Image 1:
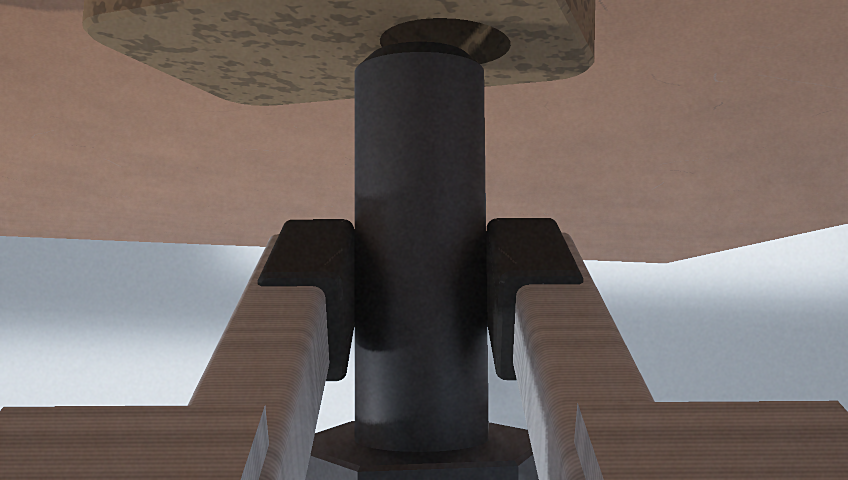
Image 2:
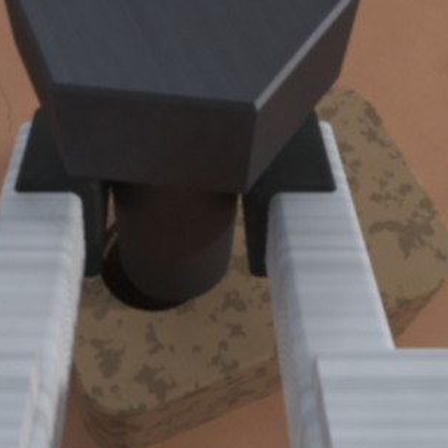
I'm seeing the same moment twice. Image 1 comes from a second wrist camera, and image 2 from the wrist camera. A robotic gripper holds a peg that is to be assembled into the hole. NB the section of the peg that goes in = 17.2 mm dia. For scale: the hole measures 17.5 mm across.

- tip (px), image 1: (419, 58)
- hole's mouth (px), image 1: (445, 44)
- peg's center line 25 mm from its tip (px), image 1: (420, 245)
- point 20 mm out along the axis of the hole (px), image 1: (439, 192)
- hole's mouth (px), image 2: (153, 258)
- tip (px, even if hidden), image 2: (175, 253)
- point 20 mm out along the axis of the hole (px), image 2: (157, 202)
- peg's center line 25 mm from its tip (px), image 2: (175, 175)
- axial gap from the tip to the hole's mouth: 0.21 cm
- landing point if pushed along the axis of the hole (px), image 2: (174, 258)
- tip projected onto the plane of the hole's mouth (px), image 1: (419, 43)
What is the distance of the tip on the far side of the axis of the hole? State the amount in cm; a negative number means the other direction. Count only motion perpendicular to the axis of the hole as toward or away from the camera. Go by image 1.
0.00
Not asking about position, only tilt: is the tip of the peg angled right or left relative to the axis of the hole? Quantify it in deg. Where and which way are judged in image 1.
2.7° left
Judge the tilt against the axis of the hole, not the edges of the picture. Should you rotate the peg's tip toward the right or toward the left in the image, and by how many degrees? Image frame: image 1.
Toward the right, 2.7°
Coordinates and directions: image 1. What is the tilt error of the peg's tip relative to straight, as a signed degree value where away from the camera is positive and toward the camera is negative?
-1.6°
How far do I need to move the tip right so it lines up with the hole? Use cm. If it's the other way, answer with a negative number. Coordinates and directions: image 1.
+0.34
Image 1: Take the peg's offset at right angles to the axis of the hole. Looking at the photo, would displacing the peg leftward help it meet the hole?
No
